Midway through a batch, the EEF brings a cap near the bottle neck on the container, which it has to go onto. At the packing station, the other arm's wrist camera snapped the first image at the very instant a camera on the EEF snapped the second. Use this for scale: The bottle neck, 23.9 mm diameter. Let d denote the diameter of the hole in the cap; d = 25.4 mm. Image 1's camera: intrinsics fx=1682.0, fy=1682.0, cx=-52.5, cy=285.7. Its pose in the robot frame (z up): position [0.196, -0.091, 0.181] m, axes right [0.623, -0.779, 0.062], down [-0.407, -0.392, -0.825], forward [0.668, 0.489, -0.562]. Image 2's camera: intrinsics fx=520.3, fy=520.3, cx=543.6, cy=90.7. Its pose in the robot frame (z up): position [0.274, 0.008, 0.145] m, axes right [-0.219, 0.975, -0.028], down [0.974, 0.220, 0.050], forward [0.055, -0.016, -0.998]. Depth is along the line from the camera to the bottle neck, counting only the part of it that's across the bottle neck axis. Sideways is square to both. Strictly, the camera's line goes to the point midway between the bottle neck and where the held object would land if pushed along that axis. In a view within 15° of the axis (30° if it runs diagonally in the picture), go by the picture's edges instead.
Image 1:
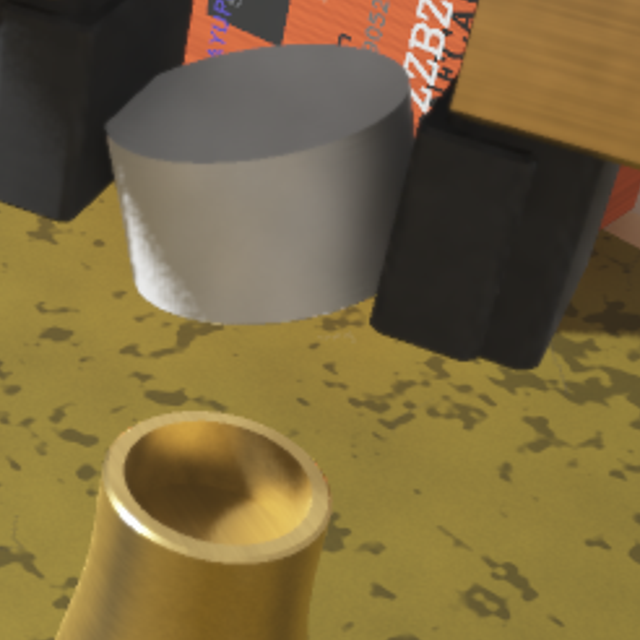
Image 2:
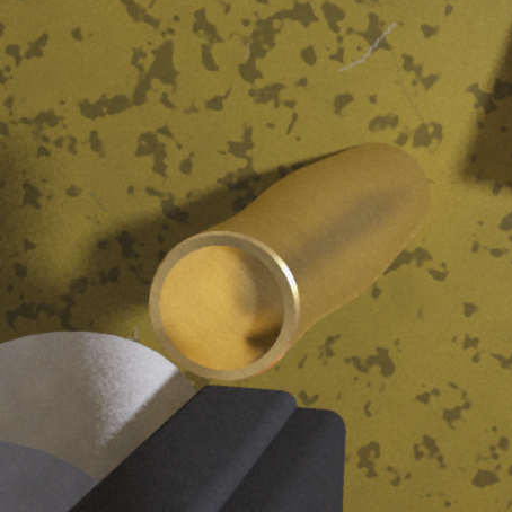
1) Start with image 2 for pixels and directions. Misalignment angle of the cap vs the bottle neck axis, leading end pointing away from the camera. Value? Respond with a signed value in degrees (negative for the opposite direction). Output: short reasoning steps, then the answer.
If it were straight, the cap would be seen about 53° from end-on
It's seen about 40° from end-on
Its tail end leans 53 - 40 = 13° closer to the camera, so its leading end points farther from the camera
Answer: 13
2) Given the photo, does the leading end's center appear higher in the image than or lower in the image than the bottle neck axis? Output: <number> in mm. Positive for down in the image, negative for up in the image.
2.9
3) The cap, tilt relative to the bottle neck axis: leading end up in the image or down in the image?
Up
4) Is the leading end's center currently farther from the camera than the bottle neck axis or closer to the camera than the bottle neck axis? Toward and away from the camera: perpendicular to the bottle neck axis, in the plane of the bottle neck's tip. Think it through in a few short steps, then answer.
Image 2: leading end at (57, 460), bottle neck at (221, 308)
Image 1: leading end at (276, 255), bottle neck at (217, 480)
Let g be the gap along the axis, d the offset away from image 2's camera, and s the offset downward in image 2
s ≈ 2.9 mm
In image 2 it looks 18.7 mm out along the axis: 0.64 g + 0.77 d - 0.02 s = 18.7
In image 1 it looks 1.3 mm across the axis (right is positive): 0.9 d - 0.44 s = 1.3
Solving: g = 25.9 mm, d = 2.9 mm
Answer: Farther
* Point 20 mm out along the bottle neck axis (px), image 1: (248, 323)
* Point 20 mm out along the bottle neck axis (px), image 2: (110, 388)
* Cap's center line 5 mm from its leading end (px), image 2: (25, 499)
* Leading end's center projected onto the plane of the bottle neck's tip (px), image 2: (219, 333)
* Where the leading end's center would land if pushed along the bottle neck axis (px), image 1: (234, 460)
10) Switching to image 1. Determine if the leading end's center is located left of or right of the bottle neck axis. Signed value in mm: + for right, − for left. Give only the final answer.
1.3
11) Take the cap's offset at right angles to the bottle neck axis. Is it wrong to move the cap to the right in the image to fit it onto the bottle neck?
Yes
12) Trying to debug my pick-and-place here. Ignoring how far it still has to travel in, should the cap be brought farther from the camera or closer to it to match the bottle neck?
Closer
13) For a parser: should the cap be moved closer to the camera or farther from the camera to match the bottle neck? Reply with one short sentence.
It should be moved closer to the camera.
